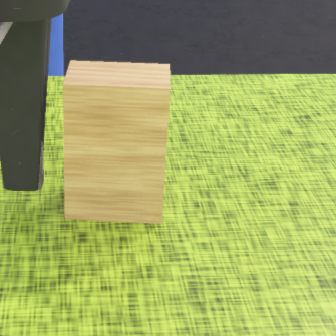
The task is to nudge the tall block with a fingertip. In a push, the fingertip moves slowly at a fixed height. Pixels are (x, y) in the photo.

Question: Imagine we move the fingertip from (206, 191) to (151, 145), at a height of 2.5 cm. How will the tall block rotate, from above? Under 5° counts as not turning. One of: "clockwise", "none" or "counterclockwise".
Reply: counterclockwise
